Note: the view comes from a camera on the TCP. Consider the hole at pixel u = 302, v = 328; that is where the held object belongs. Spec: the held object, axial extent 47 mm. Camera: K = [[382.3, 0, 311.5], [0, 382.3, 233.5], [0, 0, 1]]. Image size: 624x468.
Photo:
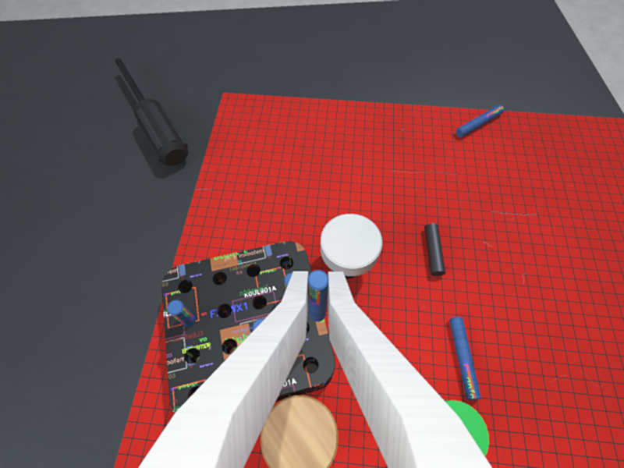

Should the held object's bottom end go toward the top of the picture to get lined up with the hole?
yes
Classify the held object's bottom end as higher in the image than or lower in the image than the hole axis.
lower
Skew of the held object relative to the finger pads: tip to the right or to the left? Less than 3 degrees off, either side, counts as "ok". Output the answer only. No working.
ok
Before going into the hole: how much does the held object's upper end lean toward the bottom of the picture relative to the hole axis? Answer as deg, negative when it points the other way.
0
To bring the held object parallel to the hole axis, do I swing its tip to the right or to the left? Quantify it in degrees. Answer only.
0 degrees
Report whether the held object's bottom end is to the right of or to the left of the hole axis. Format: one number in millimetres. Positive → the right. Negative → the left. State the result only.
8.8
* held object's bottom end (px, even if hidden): (317, 313)
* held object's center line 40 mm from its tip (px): (318, 285)
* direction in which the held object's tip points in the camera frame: [0.01, 0.47, 0.88]
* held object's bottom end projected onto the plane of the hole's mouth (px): (317, 329)
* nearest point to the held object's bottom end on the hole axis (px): (299, 311)
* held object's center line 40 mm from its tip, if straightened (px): (318, 285)
